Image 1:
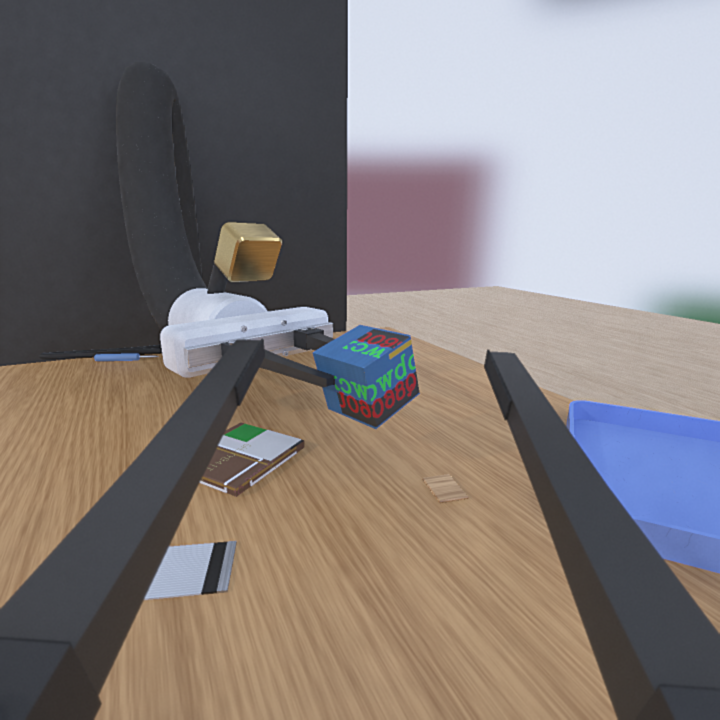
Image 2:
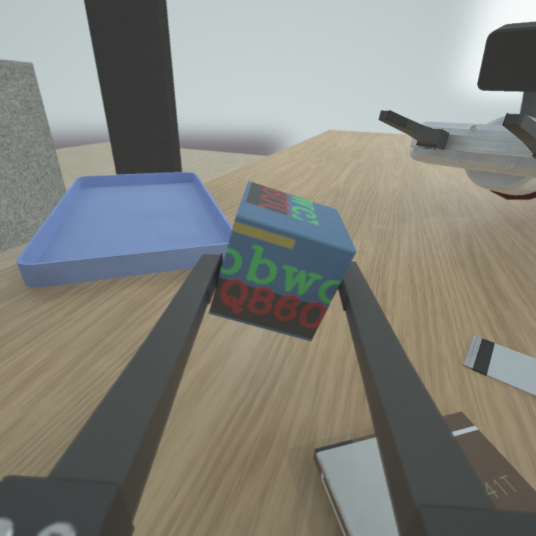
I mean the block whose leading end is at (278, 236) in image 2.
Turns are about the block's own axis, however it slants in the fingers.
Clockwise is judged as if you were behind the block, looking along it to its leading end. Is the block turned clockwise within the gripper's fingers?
yes

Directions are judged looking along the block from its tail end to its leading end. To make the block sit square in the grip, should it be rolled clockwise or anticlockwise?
anticlockwise

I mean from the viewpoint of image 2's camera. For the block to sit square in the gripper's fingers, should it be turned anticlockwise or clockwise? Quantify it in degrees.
anticlockwise, 16 degrees
